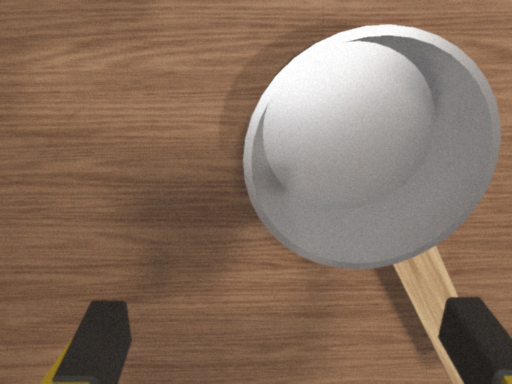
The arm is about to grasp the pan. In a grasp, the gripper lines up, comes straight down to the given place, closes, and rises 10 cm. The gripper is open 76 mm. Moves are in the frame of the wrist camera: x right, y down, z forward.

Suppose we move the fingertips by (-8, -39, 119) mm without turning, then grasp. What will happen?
It swings in the fingers, since they grip too far from its center of mass.

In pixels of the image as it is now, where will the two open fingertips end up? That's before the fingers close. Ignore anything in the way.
(181, 176) and (328, 175)

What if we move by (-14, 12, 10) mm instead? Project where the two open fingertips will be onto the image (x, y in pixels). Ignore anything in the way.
(88, 353) and (373, 350)

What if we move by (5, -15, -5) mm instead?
(146, 263) and (471, 260)
